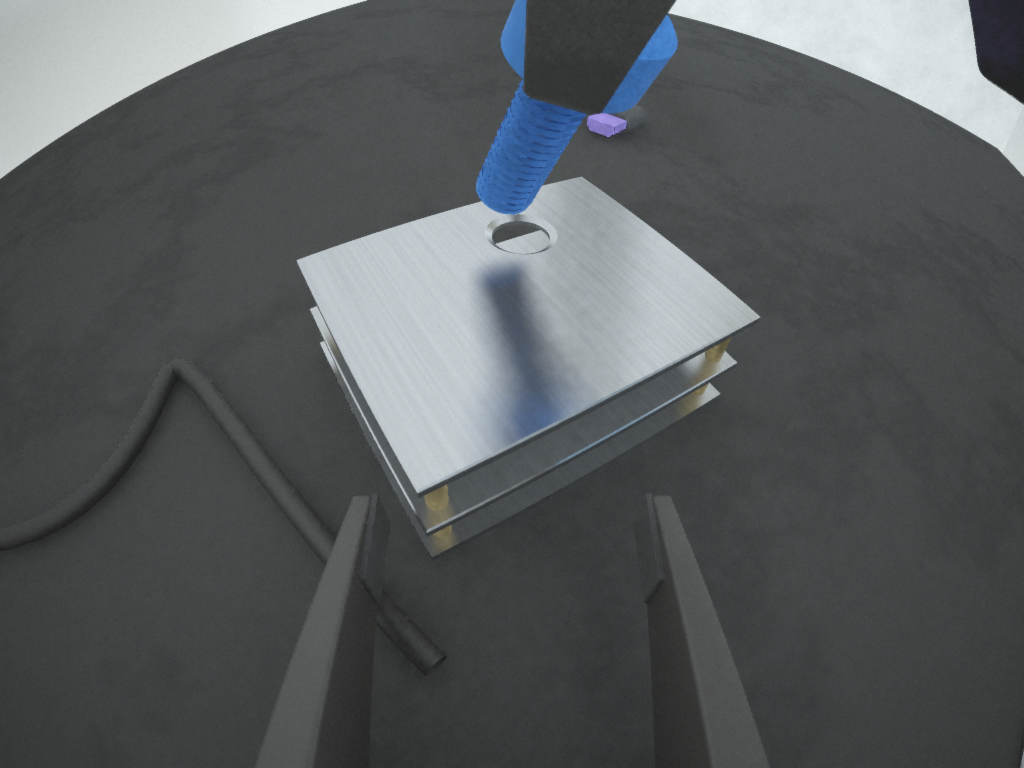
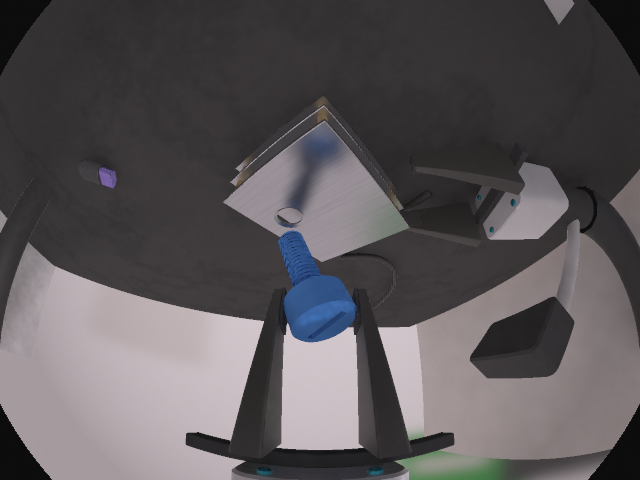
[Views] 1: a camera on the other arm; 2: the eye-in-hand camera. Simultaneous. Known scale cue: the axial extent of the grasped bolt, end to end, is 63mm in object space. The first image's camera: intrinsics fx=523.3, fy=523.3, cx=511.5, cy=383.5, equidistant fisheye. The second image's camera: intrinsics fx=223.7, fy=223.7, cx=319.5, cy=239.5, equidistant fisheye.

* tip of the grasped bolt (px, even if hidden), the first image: [503, 191]
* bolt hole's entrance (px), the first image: [521, 233]
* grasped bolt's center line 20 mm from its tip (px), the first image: [528, 143]
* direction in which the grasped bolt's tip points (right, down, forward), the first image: [-0.31, 0.28, 0.91]
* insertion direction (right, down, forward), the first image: [-0.05, 0.64, 0.77]
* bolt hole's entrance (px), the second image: [289, 218]
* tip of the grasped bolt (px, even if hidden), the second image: [290, 240]
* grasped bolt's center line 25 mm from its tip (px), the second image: [301, 267]
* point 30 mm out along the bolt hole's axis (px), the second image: [285, 259]
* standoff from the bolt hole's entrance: 13.5 mm
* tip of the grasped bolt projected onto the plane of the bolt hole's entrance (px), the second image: [292, 223]
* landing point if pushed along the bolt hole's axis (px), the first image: [501, 233]
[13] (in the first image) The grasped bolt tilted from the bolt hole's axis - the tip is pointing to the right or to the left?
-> left
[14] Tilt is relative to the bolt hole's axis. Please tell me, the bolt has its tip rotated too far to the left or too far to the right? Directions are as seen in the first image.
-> Too far to the left.
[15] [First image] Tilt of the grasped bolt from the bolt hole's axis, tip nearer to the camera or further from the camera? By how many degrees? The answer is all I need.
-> 22° further
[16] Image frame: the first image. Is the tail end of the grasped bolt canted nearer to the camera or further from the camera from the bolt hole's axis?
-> nearer
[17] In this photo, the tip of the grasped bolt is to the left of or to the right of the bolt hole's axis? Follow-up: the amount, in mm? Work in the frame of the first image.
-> 5.5 mm left
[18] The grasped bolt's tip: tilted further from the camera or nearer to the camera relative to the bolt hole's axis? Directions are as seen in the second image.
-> further
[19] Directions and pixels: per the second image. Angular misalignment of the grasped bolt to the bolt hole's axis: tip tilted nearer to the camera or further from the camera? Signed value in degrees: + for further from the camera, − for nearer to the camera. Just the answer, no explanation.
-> 21
